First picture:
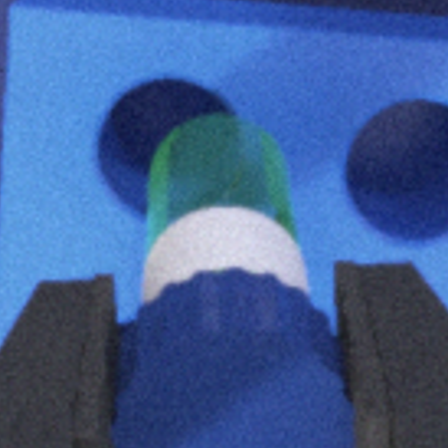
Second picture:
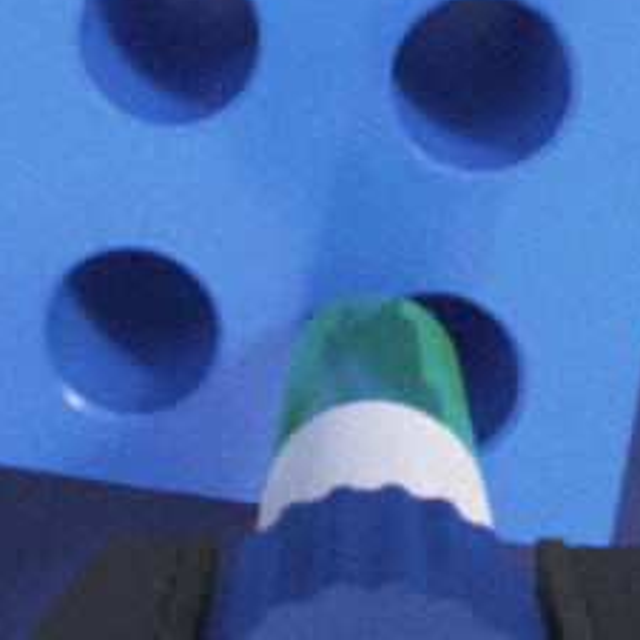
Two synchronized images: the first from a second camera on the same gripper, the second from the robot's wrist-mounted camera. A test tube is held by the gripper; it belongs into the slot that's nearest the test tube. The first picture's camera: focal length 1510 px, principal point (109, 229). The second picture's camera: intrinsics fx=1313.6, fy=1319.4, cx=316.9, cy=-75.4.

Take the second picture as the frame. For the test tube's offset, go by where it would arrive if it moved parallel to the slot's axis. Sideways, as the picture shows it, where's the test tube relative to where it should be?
Too far left

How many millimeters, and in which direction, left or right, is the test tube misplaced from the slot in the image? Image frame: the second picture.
6.5 mm, left

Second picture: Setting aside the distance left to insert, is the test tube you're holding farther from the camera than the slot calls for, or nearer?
Nearer

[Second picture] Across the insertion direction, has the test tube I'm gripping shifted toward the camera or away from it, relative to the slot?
It has shifted toward the camera.

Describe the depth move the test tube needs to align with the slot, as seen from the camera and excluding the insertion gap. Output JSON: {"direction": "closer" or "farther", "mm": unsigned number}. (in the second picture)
{"direction": "farther", "mm": 3.6}

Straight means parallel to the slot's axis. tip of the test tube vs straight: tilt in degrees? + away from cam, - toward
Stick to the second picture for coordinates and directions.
+9°

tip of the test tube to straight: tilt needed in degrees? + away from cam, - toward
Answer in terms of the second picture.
-9°
